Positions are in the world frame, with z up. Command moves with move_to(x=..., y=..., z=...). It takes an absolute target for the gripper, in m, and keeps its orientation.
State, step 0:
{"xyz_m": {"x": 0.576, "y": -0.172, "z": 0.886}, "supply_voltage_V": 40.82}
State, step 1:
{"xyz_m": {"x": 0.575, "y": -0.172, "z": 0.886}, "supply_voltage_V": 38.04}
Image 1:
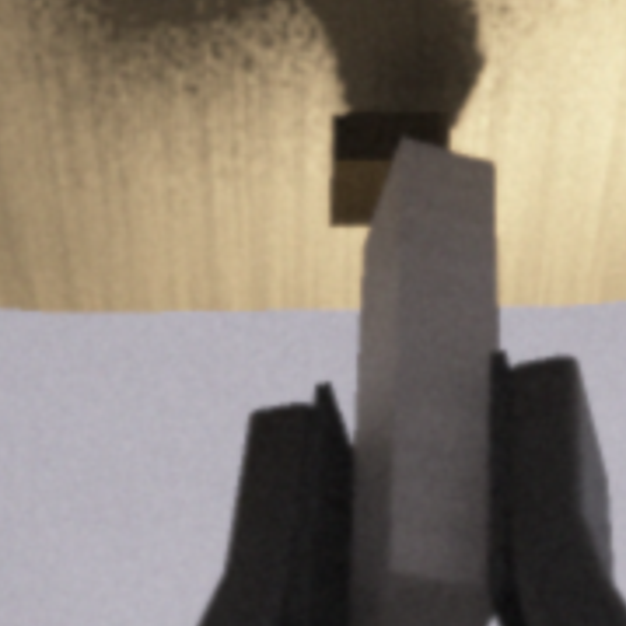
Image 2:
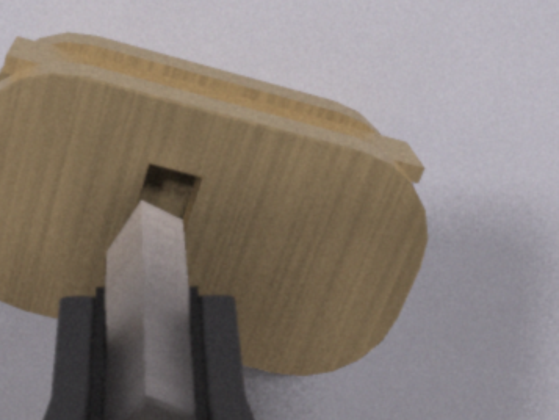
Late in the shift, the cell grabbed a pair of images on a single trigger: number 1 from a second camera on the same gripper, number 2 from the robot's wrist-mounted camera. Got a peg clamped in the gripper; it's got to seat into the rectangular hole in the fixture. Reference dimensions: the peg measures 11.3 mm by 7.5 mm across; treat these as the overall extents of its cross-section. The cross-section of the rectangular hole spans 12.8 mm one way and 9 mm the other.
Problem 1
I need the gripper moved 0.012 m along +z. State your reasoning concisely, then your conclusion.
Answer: Now at {"x": 0.575, "y": -0.172, "z": 0.886}
Move by {"x": 0.000, "y": 0.000, "z": 0.012}
x: 0.575 + 0.000 = 0.575
y: -0.172 + 0.000 = -0.172
z: 0.886 + 0.012 = 0.898
=> move_to(x=0.575, y=-0.172, z=0.898)
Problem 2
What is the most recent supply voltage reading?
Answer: 38.04 V
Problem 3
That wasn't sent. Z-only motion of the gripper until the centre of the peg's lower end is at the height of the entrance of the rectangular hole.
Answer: move_to(x=0.575, y=-0.172, z=0.880)
